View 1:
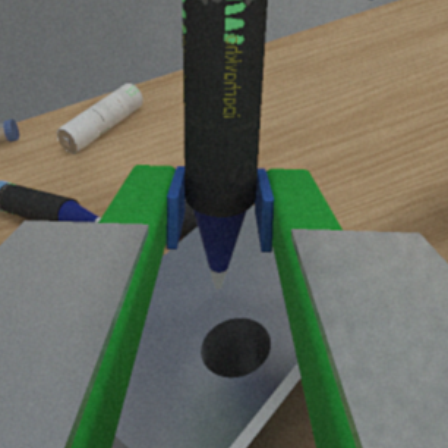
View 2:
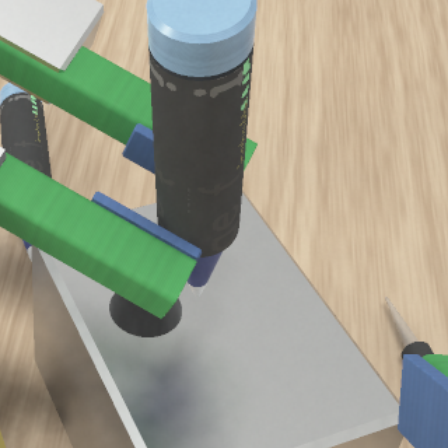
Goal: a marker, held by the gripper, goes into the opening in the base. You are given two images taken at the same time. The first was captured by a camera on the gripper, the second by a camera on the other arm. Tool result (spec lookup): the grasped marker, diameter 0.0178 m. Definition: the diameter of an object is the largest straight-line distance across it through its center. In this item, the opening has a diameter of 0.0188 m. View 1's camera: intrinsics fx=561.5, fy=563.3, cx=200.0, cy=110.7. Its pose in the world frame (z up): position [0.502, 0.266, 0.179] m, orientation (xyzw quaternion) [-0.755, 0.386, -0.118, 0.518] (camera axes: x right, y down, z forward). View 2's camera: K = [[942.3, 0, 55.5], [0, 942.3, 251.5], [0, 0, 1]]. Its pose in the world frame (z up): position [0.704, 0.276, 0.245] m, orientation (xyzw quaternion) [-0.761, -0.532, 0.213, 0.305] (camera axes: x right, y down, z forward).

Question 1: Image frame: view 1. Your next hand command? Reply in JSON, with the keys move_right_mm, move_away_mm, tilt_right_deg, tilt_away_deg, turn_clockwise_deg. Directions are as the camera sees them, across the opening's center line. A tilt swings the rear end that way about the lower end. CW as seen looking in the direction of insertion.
{"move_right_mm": 0.2, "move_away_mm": -12.3, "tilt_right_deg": -13, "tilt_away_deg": 4, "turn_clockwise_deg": 0}
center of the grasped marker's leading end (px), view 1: (218, 287)
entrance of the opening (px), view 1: (235, 346)
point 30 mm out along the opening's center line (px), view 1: (211, 259)
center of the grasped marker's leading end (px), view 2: (197, 293)
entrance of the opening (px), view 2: (145, 308)
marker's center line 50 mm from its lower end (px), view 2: (198, 171)
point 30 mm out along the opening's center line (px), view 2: (154, 225)
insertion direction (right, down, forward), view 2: [0.00, 0.69, 0.72]
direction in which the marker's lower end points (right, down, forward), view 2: [0.12, 0.53, 0.84]
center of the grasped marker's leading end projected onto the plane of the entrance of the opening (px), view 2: (193, 318)
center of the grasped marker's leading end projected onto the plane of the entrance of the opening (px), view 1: (225, 312)

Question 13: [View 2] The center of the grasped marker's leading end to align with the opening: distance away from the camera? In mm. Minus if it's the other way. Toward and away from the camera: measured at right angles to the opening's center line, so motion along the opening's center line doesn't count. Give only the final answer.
1.0

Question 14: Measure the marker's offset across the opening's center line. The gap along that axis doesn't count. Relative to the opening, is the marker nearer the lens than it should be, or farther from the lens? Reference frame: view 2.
Nearer

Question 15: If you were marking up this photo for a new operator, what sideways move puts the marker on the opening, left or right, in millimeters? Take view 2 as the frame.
Left, 12.3 mm

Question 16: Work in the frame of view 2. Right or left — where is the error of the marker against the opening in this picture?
Right

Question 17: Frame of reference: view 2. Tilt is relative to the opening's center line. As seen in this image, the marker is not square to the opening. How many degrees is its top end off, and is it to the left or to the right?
4.7 degrees, to the left

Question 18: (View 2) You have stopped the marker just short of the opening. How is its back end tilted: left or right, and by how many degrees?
Left, 4.7°

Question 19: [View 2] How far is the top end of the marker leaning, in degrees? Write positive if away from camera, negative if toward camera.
-12.1°

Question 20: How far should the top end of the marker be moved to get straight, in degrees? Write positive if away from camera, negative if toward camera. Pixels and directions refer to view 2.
+12.1°
